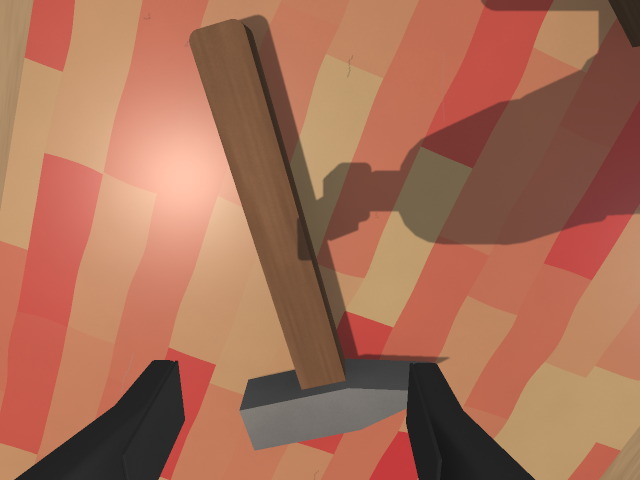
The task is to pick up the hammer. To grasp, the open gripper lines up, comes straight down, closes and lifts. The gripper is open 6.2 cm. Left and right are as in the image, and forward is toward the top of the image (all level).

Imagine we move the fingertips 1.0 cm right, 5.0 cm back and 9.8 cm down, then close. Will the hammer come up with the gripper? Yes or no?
Yes

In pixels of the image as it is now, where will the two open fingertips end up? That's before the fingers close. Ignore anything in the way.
(271, 352) and (391, 353)

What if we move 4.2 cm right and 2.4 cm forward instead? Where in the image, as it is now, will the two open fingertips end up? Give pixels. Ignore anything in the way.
(335, 316) and (580, 317)

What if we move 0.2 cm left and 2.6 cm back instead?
(182, 463) and (394, 467)

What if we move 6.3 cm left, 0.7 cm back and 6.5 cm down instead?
(83, 305) and (230, 306)

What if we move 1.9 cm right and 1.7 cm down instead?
(258, 356) and (459, 358)
